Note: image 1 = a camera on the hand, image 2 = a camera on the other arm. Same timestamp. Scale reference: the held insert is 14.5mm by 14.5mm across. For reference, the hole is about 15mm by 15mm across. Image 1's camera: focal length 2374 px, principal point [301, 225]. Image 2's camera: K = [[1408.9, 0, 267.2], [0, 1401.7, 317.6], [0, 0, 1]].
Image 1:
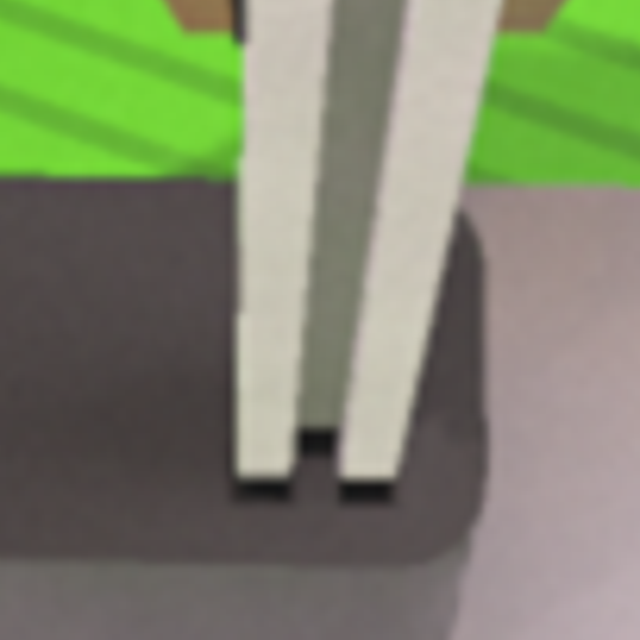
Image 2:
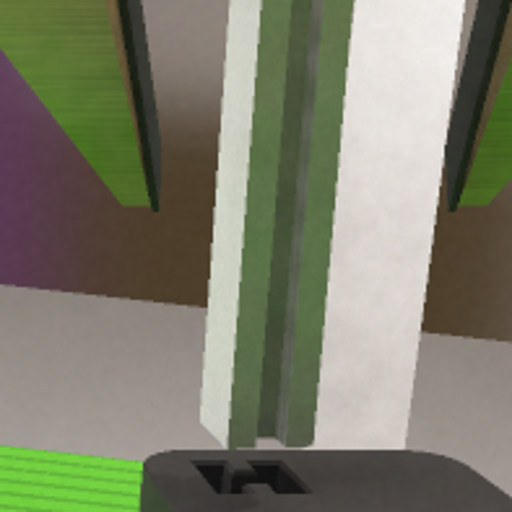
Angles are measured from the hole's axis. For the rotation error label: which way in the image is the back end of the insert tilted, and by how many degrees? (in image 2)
Left, 1.6°
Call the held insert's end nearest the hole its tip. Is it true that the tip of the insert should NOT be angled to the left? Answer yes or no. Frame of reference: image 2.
no
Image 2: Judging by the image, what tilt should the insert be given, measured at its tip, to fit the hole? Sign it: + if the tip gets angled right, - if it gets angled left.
-1.6°
